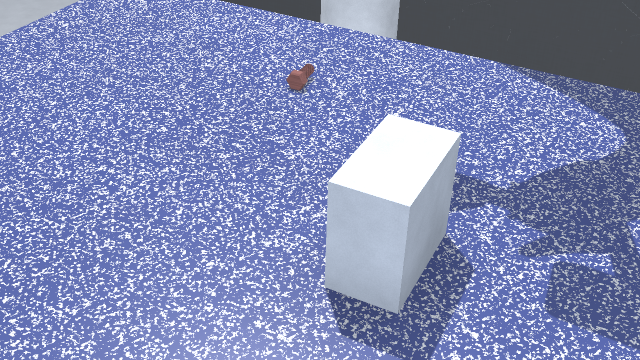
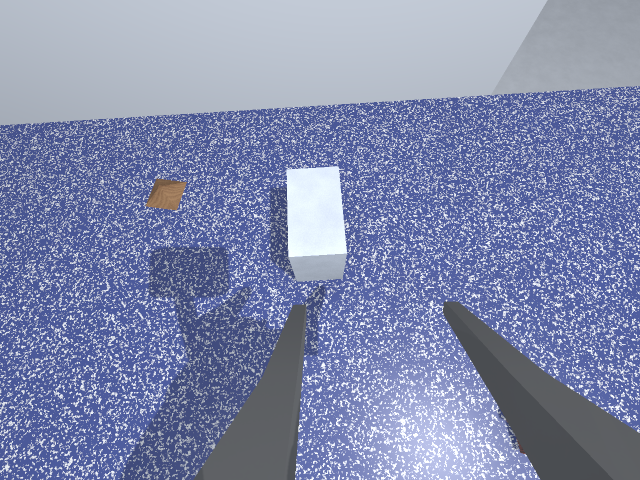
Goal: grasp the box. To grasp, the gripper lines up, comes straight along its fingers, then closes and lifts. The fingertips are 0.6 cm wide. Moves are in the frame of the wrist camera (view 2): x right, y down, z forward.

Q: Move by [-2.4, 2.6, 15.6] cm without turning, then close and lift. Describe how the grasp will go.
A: The fingers miss it, and close on air.

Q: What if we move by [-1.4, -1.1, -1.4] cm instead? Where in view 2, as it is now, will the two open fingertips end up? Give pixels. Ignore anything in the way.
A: [269, 288] and [421, 285]

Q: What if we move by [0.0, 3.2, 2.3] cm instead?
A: [308, 360] and [425, 358]

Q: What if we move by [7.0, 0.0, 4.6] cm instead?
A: [427, 292] and [530, 290]
